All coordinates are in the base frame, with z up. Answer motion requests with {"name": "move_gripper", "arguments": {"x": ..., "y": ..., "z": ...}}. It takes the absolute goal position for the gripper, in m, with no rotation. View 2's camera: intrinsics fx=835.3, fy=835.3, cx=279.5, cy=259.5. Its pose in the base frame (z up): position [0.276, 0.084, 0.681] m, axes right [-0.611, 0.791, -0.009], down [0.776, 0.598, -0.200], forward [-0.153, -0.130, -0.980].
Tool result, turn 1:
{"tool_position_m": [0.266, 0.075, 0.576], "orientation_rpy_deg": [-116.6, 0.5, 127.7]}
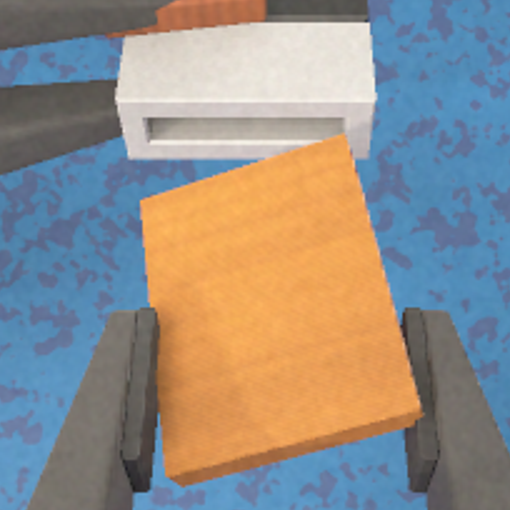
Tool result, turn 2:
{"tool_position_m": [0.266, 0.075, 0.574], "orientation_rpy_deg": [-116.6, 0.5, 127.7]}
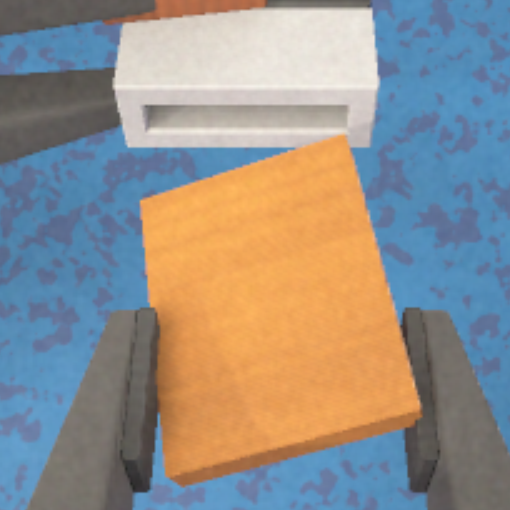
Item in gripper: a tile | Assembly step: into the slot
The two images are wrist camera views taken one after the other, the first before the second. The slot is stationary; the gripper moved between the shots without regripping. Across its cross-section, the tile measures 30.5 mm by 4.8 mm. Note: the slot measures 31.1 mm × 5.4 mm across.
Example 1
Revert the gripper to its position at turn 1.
{"name": "move_gripper", "arguments": {"x": 0.266, "y": 0.075, "z": 0.576}}

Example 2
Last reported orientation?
[-116.6, 0.5, 127.7]

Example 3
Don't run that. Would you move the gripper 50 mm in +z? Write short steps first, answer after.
Now at [0.266, 0.075, 0.574]
Move by [0.000, 0.000, 0.050]
x: 0.266 + 0.000 = 0.266
y: 0.075 + 0.000 = 0.075
z: 0.574 + 0.050 = 0.624
Answer: {"name": "move_gripper", "arguments": {"x": 0.266, "y": 0.075, "z": 0.624}}
